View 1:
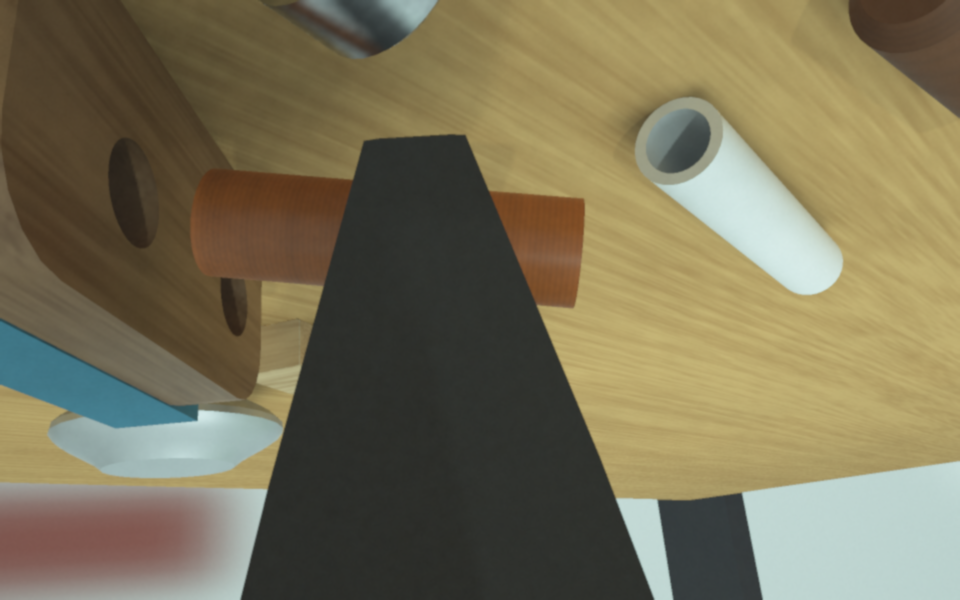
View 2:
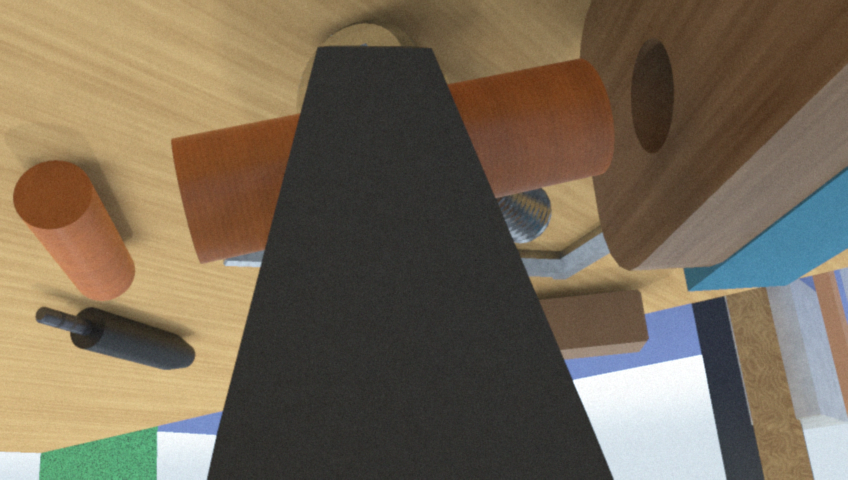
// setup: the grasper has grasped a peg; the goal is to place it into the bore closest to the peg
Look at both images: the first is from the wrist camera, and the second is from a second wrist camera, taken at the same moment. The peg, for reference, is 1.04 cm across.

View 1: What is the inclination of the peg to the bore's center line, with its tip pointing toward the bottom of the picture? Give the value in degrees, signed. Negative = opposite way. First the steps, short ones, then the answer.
Tip at (213, 222)
30 mm back along its center line: (523, 249)
If it were straight, that would be at (523, 194)
The difference has a component of 52.8 px toward the bottom of the picture
At about 10.5 px/mm, that's 52.8 / 10.5 = 5.0 mm
Its back end leans asin(5.0 / 30) = 10° that way, so its tip points toward the top of the picture
Answer: -10

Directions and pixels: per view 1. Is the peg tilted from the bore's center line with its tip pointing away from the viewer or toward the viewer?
Away

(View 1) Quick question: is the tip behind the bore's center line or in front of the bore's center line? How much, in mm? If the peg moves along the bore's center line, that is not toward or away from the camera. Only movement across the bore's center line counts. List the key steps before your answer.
View 1: tip at (213, 222), bore at (135, 193)
View 2: tip at (587, 117), bore at (651, 96)
Let g be the gap along the axis, d the offset away from view 1's camera, and s the offset downward in view 1
s ≈ 3.4 mm
In view 1 it looks 6.5 mm out along the axis: 0.92 g + 0.39 d - 0.01 s = 6.5
In view 2 it looks 1.6 mm across the axis (down is positive): -0.84 d + 0.54 s = 1.6
Solving: g = 7.0 mm, d = 0.3 mm
Answer: Behind, 0.3 mm

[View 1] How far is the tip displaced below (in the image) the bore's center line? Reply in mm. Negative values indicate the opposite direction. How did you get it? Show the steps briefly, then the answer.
Tip at (213, 222), bore at (135, 193)
Gap along the axis ≈ 7.0 mm
Pushed straight in, it lands at (142, 229)
Its miss has a component of 36.0 px toward the bottom of the picture
Scale that way ≈ 10.55 px/mm
Offset = 36.0 / 10.55 = 3.4 mm
Answer: 3.4

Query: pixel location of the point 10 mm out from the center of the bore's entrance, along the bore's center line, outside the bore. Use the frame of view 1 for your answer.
(239, 184)

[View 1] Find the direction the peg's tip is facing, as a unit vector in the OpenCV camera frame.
[-0.99, -0.09, 0.05]

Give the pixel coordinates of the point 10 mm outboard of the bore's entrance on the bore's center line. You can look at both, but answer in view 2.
(545, 99)

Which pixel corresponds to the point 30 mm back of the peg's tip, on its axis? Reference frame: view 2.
(250, 188)

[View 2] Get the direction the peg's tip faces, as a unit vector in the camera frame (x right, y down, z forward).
[0.96, -0.22, 0.19]

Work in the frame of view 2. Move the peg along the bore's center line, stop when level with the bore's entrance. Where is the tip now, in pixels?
(663, 114)

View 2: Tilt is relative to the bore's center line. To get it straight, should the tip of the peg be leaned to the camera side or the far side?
Lean it 6° to the camera side.

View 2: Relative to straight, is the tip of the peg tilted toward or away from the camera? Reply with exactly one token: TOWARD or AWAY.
AWAY

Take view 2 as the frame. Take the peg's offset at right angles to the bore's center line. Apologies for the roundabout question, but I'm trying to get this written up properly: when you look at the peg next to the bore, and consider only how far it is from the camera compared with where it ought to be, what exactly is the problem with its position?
It's too close to the camera

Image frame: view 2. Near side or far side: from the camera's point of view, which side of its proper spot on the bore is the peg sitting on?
Near side
